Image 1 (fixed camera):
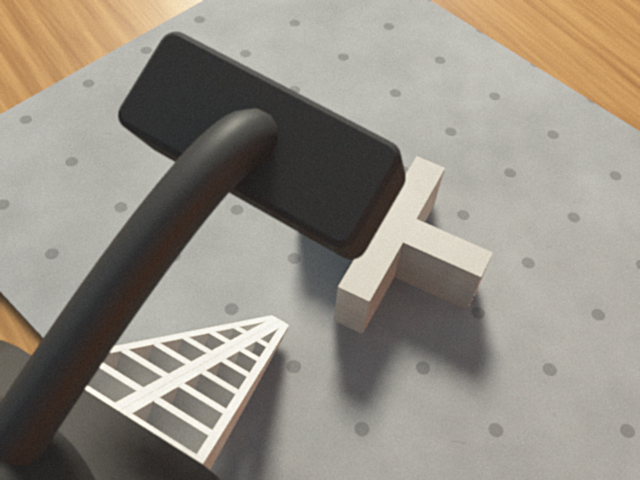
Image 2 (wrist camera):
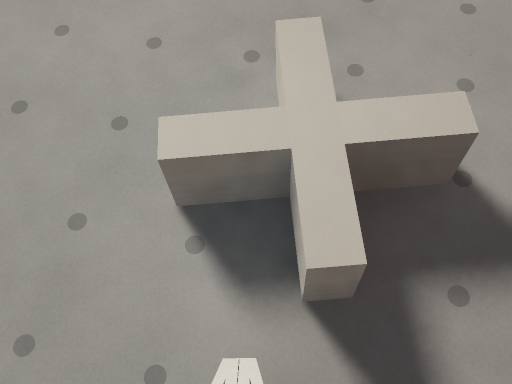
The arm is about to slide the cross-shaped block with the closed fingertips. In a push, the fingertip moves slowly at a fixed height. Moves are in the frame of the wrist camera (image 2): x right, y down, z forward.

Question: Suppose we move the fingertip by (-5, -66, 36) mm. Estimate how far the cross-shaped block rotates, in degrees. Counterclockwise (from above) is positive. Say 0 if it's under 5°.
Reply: -20

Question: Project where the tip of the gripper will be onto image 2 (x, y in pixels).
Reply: (228, 125)

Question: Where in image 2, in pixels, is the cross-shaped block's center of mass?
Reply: (311, 152)

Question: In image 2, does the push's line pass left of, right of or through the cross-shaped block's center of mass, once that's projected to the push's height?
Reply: Left of it
